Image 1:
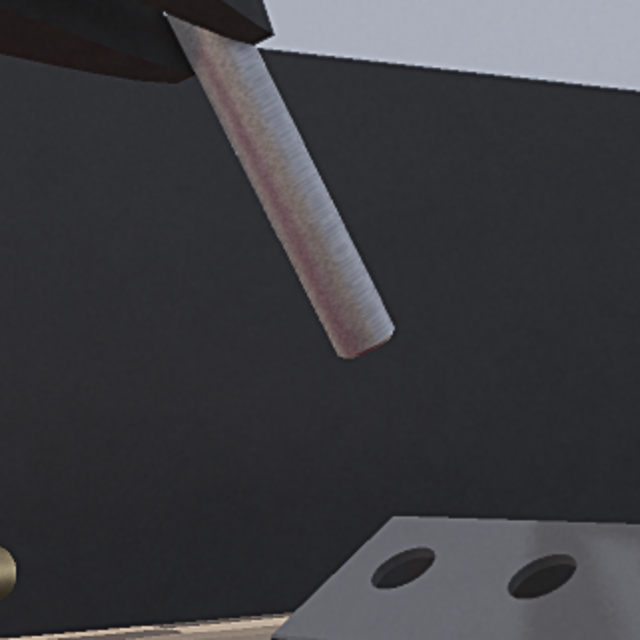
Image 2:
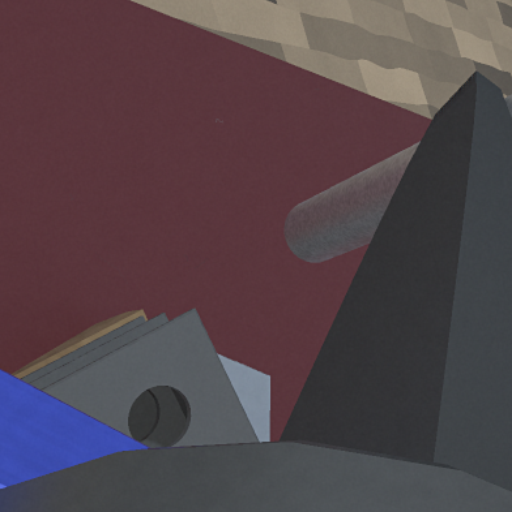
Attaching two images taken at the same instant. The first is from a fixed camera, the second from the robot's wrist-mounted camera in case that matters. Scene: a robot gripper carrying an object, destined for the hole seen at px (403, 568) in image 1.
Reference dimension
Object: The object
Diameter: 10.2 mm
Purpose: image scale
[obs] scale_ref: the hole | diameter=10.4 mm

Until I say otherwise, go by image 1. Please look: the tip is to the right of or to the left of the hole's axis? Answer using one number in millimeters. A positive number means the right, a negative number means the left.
9.6
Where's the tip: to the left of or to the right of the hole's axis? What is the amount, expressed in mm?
9.6 mm right
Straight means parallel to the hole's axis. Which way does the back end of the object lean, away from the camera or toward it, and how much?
Away from the camera, 5 degrees.
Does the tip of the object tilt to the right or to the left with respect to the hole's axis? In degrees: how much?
2° right
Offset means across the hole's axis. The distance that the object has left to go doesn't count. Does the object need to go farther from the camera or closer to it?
Closer to the camera, by 31.4 mm.
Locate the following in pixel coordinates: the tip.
(368, 344)
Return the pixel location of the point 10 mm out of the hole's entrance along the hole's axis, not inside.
(377, 513)
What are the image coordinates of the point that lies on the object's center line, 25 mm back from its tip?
(300, 209)
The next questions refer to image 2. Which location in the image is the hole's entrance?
(160, 417)
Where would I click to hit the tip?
(311, 232)
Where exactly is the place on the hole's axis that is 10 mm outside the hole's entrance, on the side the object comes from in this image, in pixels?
(181, 419)
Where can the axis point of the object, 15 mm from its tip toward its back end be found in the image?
(354, 213)
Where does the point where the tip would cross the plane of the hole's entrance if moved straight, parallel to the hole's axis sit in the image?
(252, 247)
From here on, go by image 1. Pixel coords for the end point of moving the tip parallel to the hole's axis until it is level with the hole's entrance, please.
(422, 465)
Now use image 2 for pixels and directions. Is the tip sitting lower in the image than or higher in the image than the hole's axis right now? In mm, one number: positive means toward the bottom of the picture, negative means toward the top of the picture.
-27.6
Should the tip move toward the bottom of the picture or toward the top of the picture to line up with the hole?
down
